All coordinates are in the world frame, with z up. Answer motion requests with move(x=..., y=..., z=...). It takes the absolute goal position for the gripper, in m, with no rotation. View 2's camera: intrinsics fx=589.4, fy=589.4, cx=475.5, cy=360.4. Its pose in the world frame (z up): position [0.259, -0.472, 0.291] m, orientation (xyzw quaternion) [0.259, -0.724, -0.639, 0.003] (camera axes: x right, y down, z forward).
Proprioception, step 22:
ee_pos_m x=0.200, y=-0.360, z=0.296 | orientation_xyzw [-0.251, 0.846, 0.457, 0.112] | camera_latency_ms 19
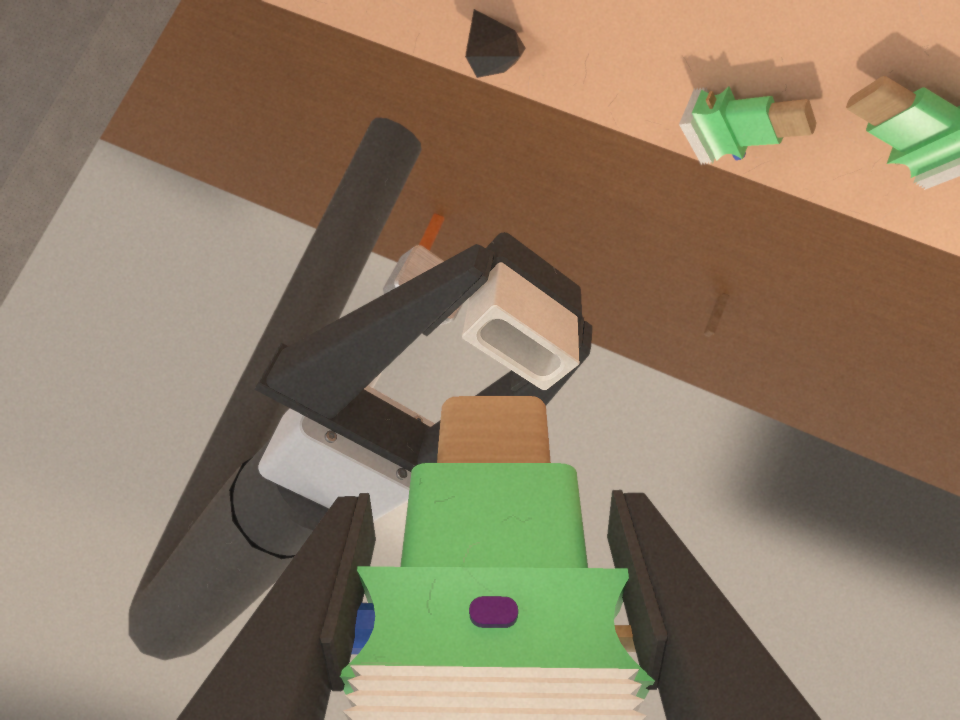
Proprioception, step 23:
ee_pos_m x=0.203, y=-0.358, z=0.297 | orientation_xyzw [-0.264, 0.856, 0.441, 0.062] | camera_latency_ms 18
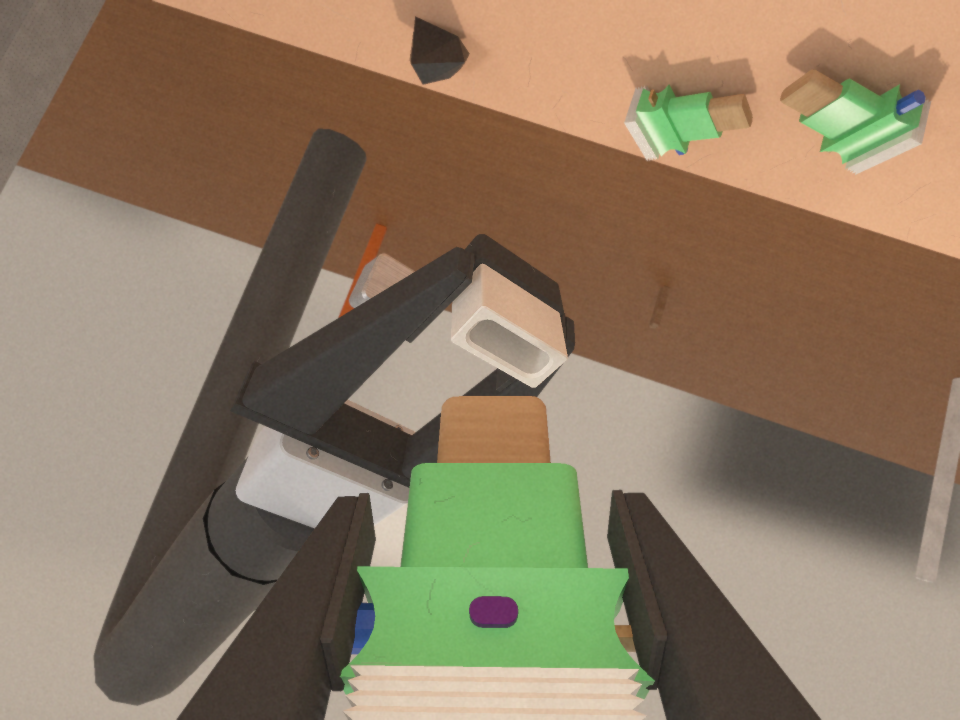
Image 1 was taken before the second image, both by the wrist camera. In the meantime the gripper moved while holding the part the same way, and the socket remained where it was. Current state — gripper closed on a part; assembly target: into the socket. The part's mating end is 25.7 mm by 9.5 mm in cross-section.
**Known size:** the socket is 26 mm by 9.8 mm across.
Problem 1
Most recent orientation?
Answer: [-0.264, 0.856, 0.441, 0.062]
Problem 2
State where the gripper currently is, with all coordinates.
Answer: x=0.203, y=-0.358, z=0.297
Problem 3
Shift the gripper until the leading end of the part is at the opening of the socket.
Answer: move(x=0.196, y=-0.339, z=0.277)
